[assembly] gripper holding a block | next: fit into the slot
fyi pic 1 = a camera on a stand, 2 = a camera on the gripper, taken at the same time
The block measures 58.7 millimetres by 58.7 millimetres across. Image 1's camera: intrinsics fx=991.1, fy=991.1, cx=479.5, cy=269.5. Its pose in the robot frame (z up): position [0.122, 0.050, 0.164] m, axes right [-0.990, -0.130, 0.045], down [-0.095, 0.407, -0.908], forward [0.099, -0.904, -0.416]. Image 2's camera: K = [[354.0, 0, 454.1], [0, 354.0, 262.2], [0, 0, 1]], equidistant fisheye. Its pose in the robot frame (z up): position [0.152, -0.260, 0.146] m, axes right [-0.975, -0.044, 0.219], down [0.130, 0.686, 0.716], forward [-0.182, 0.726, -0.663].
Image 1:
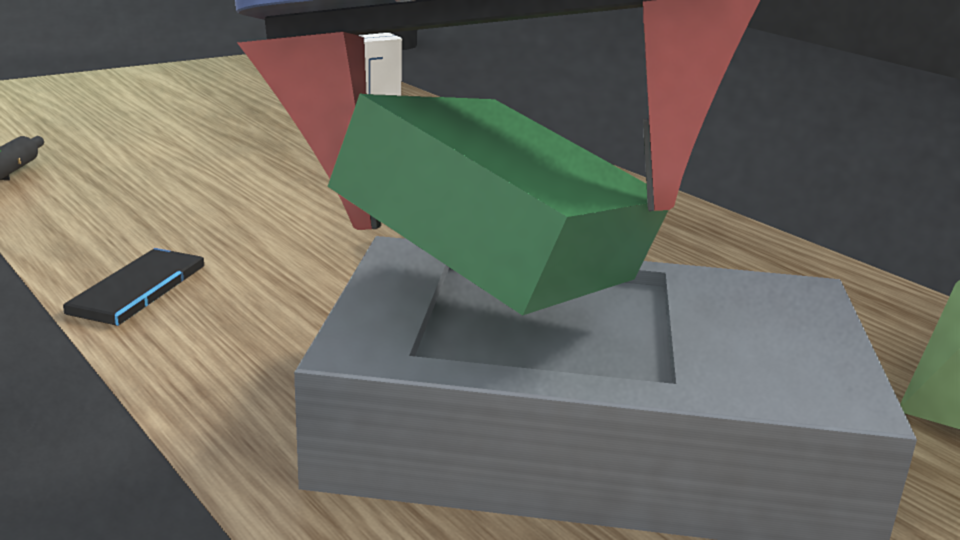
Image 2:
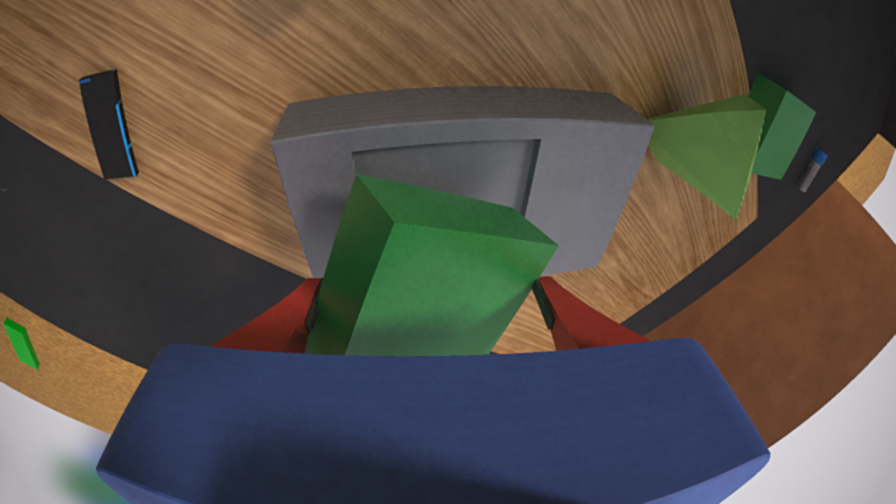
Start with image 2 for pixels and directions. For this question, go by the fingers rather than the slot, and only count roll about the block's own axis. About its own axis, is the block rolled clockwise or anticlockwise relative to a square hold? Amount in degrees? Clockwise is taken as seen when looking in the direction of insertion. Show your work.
Across its leading end, its midline runs from (382, 336) to (447, 192)
Square in the fingers, that would run from (414, 328) to (407, 194)
So it's rolled about 26° clockwise
Answer: Clockwise, 26°

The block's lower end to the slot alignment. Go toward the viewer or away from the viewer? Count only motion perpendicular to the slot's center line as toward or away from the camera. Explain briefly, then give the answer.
Image 2: leading end at (411, 273), slot at (447, 218)
Image 1: leading end at (488, 235), slot at (549, 310)
Let g be the gap along the axis, d the offset away from image 2's camera, and s the offset to the right in image 2
s ≈ -16.8 mm
In image 2 it looks 13.0 mm out along the axis: 0.66 g + 0.75 d + 0.07 s = 13.0
In image 1 it looks 17.1 mm out along the axis: 0.89 g - 0.44 d + 0.07 s = 17.1
Solving: g = 20.8 mm, d = 0.6 mm
Answer: Toward

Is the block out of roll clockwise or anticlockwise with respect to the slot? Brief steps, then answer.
Across its leading end, its midline runs from (382, 336) to (447, 192)
Matched to the slot, that would run from (416, 327) to (404, 195)
So it's rolled about 28° clockwise
Answer: Clockwise

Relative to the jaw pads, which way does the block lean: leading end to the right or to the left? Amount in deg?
Left, 28°

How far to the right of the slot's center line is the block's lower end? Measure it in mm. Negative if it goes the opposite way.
-16.8

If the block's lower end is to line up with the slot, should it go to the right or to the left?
Right

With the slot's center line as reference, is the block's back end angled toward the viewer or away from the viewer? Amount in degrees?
Toward, 1°

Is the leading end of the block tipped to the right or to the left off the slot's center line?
Left

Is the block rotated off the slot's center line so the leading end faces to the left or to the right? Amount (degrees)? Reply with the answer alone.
Left, 19°
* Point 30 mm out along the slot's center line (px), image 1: (558, 201)
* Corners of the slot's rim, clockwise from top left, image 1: (450, 252), (665, 272), (676, 384), (409, 355)
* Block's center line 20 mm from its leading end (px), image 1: (519, 162)
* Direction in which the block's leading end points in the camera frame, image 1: [-0.37, 0.86, 0.36]
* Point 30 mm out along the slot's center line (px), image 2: (468, 280)
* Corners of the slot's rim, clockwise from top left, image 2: (351, 151), (541, 139), (513, 264), (373, 284)
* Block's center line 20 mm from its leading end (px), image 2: (441, 315)
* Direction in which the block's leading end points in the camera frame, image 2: [-0.52, -0.59, 0.62]
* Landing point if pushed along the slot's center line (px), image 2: (403, 231)
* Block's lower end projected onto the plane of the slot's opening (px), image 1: (484, 310)

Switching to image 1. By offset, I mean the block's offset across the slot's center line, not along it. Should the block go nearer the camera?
No

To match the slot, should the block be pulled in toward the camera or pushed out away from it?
Pushed out

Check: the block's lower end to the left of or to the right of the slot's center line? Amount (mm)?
Left, 16.6 mm

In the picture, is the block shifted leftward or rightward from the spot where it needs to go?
It's shifted leftward.
